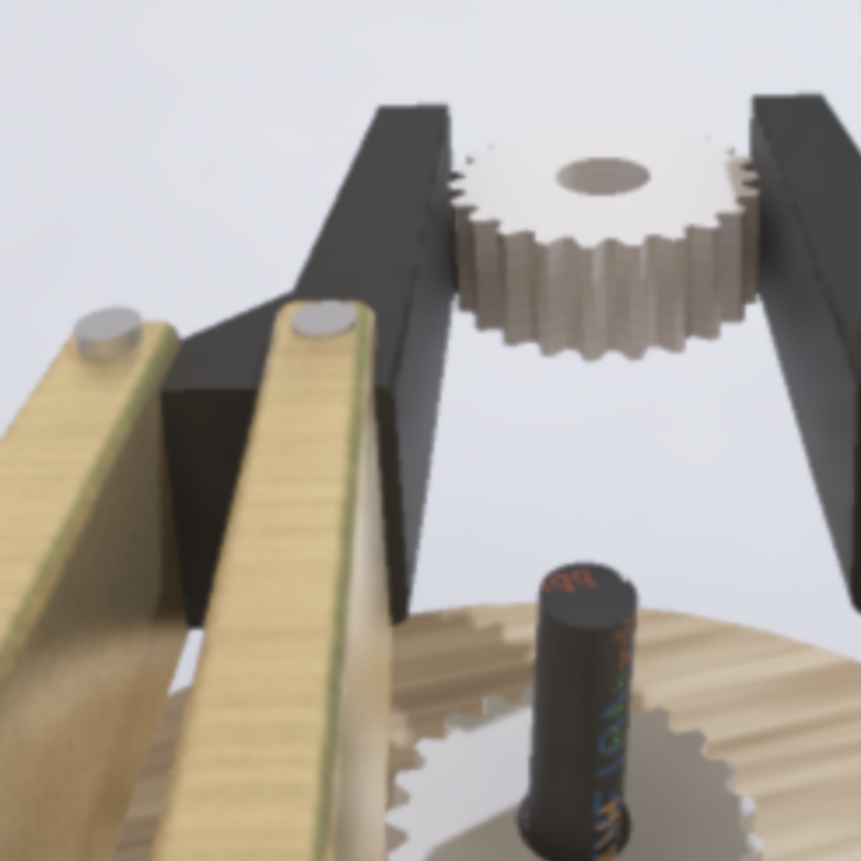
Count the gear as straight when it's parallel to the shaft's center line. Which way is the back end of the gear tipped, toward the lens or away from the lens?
Toward the lens

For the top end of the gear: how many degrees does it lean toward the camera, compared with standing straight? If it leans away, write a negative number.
+1.9°

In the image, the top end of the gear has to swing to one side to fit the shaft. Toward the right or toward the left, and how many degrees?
Toward the right, 4.4°

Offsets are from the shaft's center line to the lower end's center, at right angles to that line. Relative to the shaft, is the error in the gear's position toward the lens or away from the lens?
Away from the lens

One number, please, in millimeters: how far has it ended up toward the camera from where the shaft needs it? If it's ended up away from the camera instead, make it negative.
-36 mm

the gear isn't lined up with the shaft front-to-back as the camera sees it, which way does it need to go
forward, toward the camera
